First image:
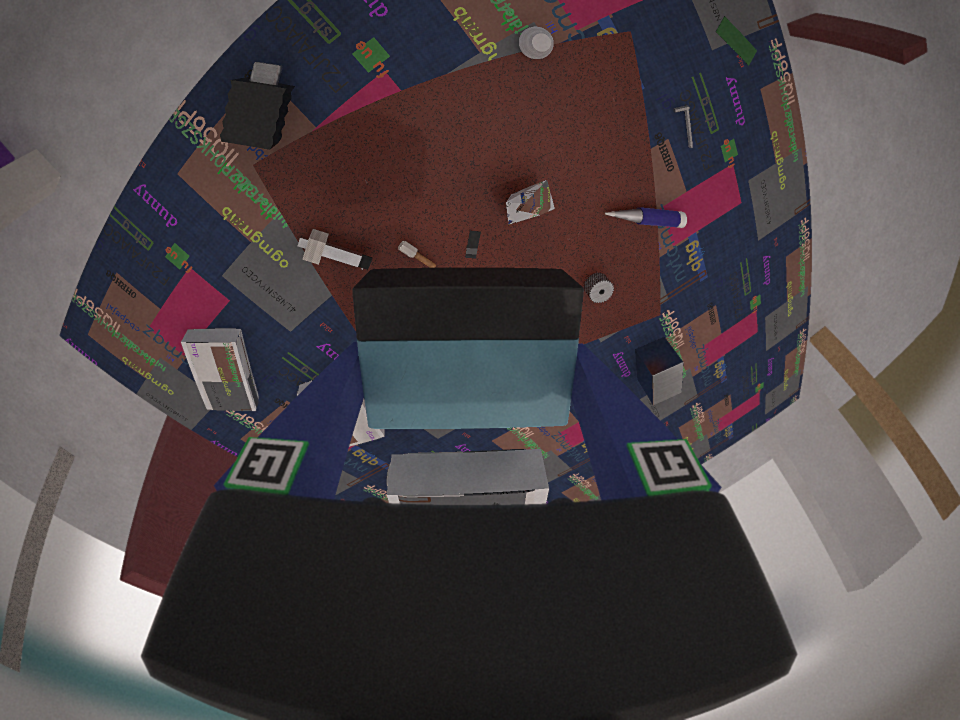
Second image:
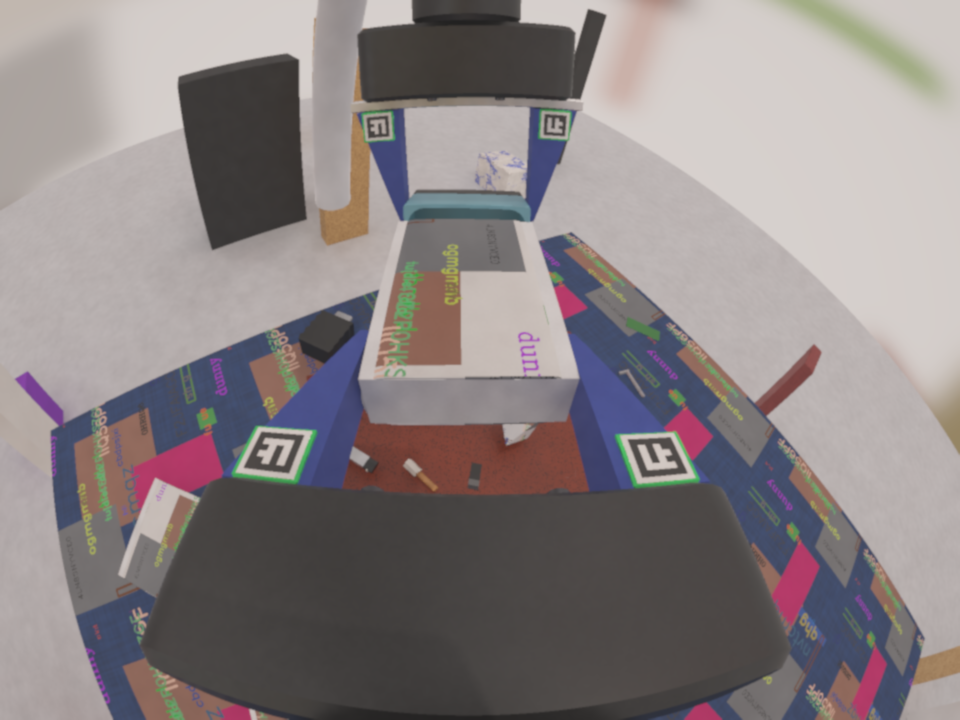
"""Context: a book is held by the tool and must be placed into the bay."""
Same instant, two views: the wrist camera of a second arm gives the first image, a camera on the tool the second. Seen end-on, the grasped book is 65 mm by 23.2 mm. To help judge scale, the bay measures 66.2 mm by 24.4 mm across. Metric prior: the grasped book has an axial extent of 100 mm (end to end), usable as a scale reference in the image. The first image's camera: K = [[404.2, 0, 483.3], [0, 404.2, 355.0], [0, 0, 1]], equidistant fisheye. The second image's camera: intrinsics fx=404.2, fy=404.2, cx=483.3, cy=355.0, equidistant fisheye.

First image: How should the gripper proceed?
Swing the book's back end 12° to the near side, pivoting on its tip. Shift the book 0.8 mm right and 2.5 mm to the far side. Then guide it straight in.
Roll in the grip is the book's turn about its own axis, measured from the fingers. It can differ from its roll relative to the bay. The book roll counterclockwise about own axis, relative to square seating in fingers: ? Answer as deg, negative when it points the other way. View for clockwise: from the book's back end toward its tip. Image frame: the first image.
0
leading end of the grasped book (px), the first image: (465, 472)
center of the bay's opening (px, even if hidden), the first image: (467, 407)
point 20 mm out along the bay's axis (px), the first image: (467, 450)
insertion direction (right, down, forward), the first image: [0.02, -0.91, -0.41]
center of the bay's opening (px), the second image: (466, 229)
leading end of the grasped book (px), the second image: (464, 240)
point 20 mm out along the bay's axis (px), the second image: (466, 239)
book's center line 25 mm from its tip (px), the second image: (464, 267)
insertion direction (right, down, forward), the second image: [-0.03, -0.55, 0.84]
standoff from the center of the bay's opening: 29.6 mm
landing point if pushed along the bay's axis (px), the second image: (465, 224)
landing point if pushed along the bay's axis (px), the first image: (465, 411)
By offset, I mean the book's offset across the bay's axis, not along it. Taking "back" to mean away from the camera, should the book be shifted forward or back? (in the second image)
back
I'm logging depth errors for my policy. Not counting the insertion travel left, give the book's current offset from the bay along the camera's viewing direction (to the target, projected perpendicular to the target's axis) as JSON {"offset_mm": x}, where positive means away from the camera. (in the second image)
{"offset_mm": -2.5}
